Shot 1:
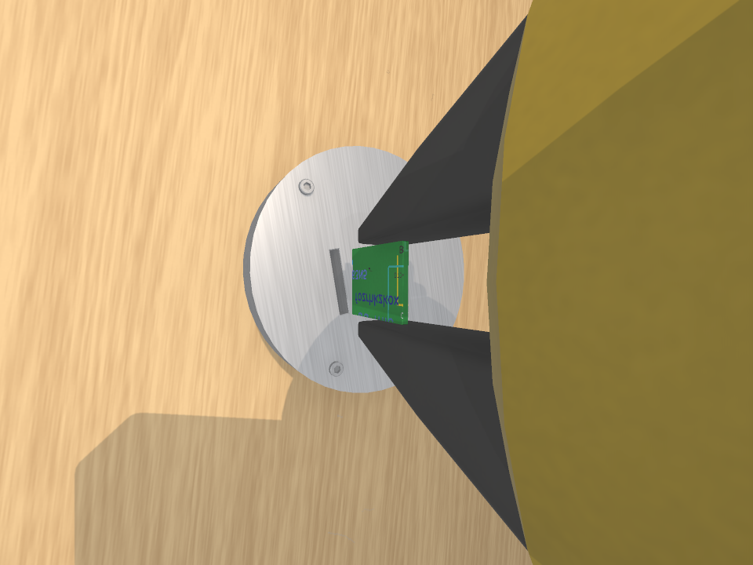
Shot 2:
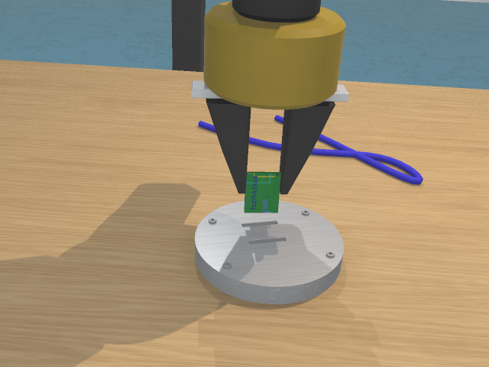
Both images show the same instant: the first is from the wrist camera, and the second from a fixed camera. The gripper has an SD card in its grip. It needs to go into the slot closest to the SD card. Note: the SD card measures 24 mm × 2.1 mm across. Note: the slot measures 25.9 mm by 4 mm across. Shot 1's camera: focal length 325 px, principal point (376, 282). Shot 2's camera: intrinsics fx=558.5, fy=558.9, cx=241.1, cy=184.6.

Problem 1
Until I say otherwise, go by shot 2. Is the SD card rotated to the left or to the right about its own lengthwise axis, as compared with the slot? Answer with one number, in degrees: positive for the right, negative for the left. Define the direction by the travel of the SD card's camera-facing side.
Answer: -10

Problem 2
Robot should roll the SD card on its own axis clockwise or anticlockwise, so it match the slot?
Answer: anticlockwise
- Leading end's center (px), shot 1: (354, 281)

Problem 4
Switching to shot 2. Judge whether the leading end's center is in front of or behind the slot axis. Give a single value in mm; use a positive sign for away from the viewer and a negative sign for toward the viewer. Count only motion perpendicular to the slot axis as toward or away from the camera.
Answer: -1.1
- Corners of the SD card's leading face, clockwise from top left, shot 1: (352, 249), (357, 249), (356, 313), (351, 314)
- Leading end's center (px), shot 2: (261, 212)
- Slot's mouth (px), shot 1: (339, 281)
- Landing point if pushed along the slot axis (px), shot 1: (342, 281)
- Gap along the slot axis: 10.6 mm
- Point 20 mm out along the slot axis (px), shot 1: (364, 281)
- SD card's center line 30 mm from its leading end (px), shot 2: (263, 175)
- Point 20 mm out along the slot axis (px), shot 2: (261, 200)
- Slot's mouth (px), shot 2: (259, 223)
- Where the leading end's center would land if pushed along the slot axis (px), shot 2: (260, 224)
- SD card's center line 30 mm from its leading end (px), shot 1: (401, 282)

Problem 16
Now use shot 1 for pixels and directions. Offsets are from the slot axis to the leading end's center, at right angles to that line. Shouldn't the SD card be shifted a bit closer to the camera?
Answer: Yes

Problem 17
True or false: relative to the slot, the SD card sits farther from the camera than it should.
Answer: True
